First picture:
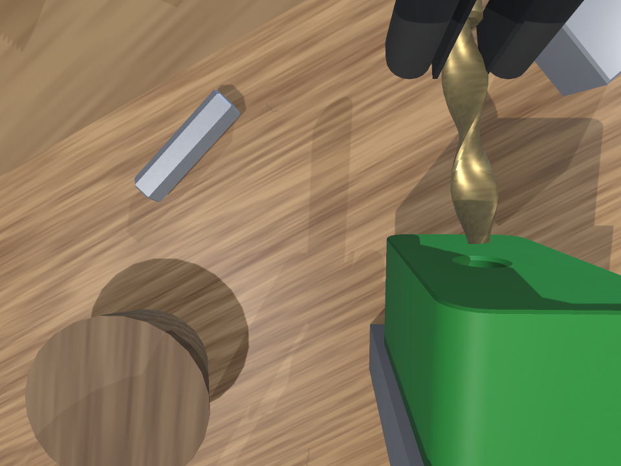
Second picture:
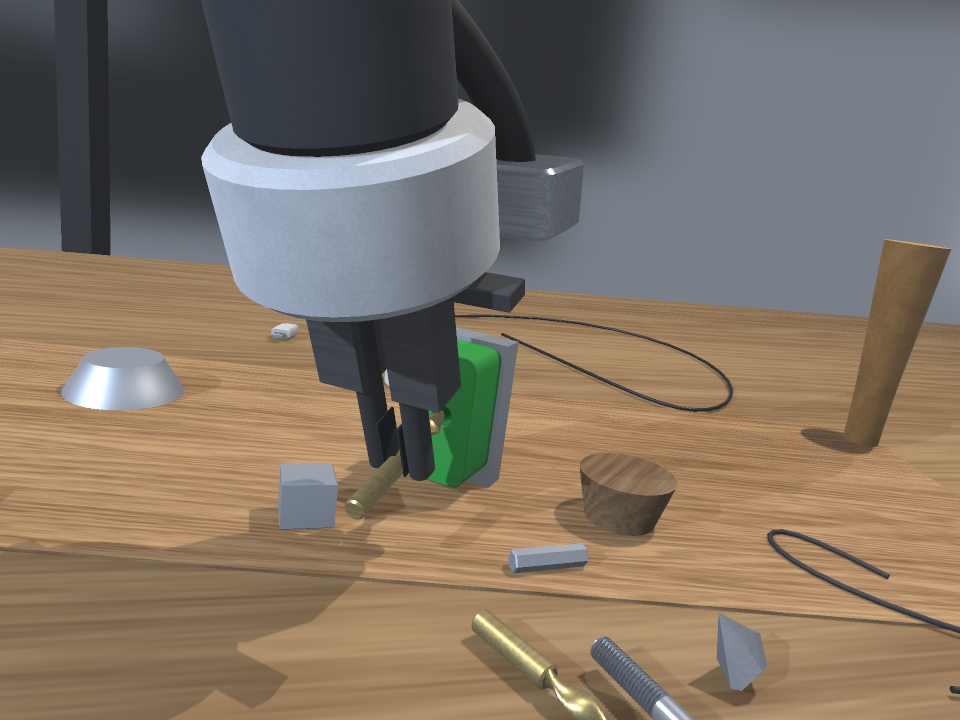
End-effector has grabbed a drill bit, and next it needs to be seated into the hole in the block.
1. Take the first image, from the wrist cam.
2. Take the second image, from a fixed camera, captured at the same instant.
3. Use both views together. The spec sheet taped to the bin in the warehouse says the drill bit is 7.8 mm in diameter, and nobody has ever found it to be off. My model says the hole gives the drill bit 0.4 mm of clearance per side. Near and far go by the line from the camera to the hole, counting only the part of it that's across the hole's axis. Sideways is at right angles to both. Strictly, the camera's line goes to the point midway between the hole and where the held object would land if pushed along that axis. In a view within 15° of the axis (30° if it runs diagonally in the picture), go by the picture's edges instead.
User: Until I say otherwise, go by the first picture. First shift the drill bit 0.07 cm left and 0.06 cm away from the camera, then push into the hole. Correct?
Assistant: No. That move goes the wrong way. Tilt the drill bit's rear end 8° right and 8° towards the camera, pivoting on its leading end. Move the drill bit 0.07 cm right and 0.06 cm away from the camera. Then push it straight in.
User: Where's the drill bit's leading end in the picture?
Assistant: x=478, y=243
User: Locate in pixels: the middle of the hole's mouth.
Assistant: x=481, y=261
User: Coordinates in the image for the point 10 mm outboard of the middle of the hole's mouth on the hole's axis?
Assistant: x=484, y=204
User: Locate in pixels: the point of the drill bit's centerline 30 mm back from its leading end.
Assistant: x=464, y=72
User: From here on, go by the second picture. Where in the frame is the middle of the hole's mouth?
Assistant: x=441, y=416
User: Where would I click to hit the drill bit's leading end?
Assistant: x=440, y=418
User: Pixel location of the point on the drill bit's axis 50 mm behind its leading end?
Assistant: x=381, y=480
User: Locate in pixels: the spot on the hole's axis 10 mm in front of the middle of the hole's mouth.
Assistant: x=430, y=422
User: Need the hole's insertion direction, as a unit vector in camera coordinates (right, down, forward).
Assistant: [0.42, -0.19, 0.89]
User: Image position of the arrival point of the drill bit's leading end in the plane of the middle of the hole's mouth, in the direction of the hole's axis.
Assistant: x=443, y=416
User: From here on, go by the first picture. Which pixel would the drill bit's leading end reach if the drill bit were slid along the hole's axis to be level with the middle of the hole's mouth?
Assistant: x=477, y=261
